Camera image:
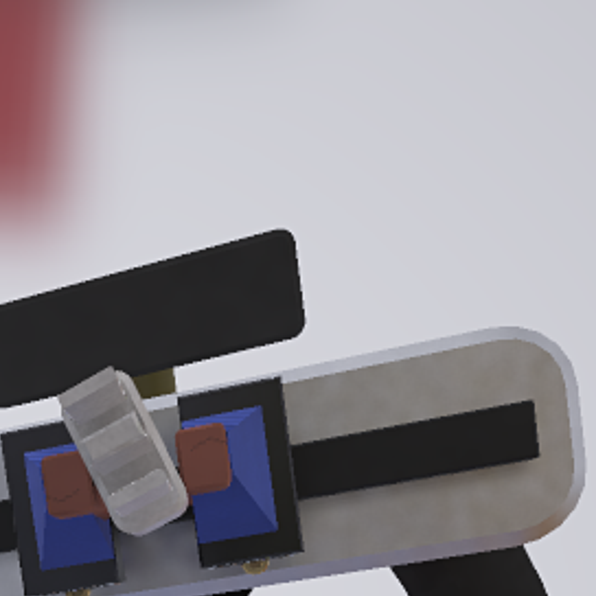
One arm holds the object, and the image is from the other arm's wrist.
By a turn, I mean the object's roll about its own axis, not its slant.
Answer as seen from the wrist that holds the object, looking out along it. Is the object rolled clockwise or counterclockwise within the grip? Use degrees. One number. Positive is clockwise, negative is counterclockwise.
18

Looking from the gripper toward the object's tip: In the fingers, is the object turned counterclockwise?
No

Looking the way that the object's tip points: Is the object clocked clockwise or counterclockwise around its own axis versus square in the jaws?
Clockwise

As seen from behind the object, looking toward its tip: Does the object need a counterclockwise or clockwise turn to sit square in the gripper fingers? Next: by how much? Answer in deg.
Counterclockwise, 18 degrees
